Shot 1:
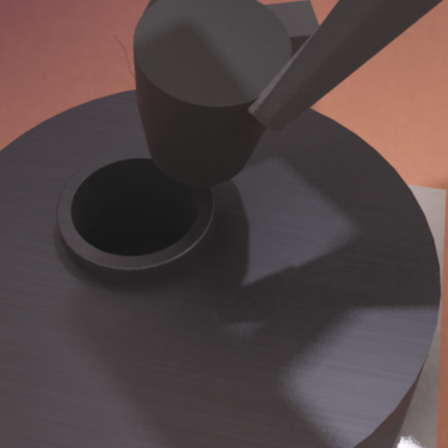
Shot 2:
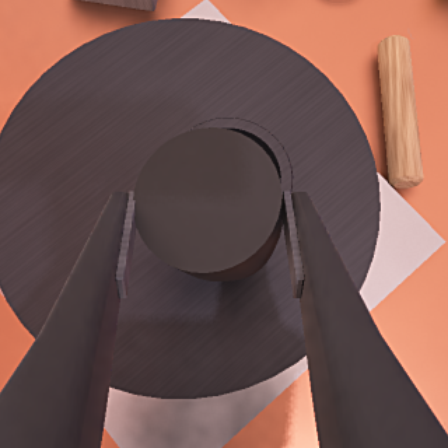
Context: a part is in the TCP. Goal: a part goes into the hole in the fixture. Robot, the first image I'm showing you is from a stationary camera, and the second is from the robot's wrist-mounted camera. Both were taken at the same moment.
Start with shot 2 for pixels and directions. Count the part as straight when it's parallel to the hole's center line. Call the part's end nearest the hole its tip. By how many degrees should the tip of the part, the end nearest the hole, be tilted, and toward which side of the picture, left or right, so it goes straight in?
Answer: 11° to the left

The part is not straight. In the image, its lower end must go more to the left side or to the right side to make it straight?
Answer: left

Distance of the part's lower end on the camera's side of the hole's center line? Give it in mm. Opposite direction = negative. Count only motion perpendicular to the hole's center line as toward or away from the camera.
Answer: +21.1

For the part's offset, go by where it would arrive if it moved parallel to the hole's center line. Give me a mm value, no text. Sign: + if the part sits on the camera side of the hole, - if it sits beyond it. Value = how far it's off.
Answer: 21.1
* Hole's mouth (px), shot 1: x=135, y=204
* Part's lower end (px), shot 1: x=199, y=143
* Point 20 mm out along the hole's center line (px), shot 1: x=127, y=150
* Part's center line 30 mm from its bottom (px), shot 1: x=209, y=66
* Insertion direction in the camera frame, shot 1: [0.04, 0.66, 0.75]
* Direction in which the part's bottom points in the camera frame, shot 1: [-0.06, 0.53, 0.85]
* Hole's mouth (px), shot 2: x=228, y=176
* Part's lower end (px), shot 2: x=230, y=235
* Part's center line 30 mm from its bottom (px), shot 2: x=211, y=206
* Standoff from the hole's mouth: 9.1 mm
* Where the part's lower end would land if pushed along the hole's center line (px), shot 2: x=229, y=242
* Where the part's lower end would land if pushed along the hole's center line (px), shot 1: x=200, y=167

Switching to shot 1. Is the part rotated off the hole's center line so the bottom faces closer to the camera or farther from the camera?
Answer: Farther
